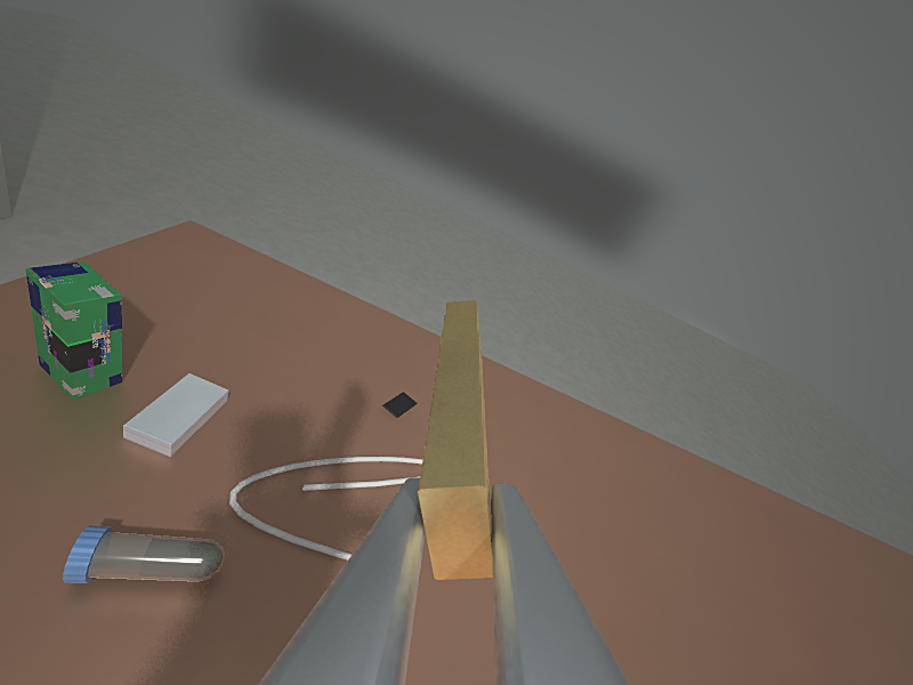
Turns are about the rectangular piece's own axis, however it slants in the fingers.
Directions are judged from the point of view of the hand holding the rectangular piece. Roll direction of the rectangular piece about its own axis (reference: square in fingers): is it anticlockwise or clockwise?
anticlockwise

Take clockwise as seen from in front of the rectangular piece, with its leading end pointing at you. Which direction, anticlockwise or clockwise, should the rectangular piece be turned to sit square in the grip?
anticlockwise

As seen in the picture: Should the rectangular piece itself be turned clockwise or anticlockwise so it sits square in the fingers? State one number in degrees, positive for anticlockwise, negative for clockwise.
-8.1
